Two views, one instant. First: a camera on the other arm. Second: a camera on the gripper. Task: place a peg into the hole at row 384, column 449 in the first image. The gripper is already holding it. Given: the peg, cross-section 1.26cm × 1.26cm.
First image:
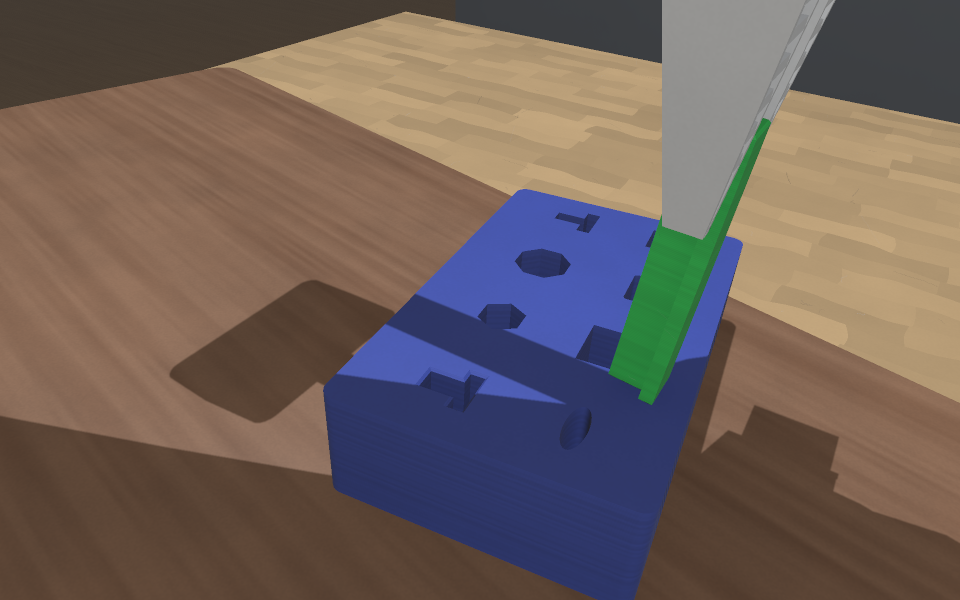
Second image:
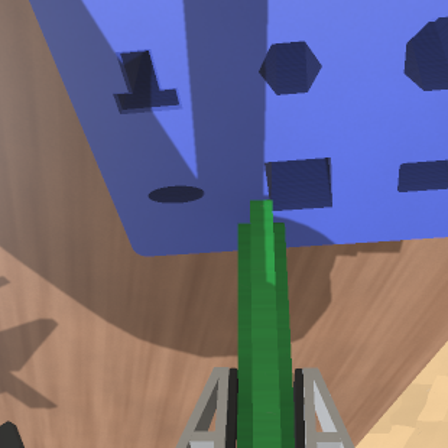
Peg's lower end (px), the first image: (635, 380)
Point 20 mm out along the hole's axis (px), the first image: (451, 316)
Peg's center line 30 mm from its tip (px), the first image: (673, 278)
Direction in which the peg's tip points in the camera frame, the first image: [-0.15, 0.80, 0.58]
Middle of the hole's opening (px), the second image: (142, 82)
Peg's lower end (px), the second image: (261, 214)
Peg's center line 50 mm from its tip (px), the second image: (265, 389)
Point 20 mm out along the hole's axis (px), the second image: (128, 141)
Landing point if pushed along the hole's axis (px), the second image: (261, 212)
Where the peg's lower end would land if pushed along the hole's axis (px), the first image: (635, 383)
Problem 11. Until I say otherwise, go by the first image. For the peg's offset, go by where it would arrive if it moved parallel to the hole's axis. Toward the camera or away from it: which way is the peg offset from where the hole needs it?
Away
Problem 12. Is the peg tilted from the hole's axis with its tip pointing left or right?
Left
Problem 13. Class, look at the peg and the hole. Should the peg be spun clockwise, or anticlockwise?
anticlockwise
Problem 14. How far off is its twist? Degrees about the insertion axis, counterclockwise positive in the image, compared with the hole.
-6
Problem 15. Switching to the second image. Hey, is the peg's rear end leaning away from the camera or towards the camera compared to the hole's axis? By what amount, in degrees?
Away, 5°
